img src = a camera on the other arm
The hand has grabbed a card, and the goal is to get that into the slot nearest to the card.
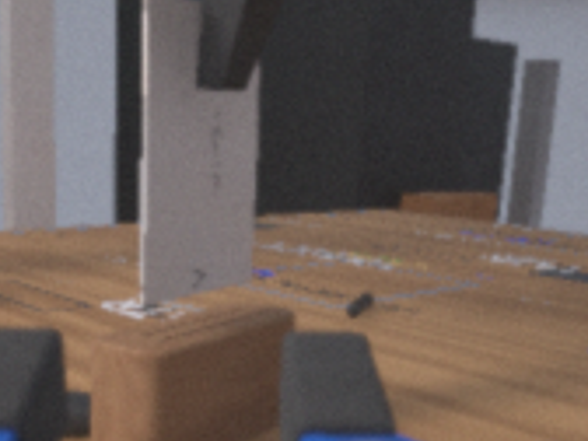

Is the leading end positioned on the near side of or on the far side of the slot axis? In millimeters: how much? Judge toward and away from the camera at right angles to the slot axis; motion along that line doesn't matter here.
Unclear from this view: somewhere between 4.0 mm to the near side and 16.0 mm to the far side. A closer look or another angle would help.
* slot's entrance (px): [198, 320]
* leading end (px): [200, 293]
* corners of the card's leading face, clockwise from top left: [144, 306], [246, 281], [248, 282], [146, 306]
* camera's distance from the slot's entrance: 26.4 cm
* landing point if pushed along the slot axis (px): [199, 320]
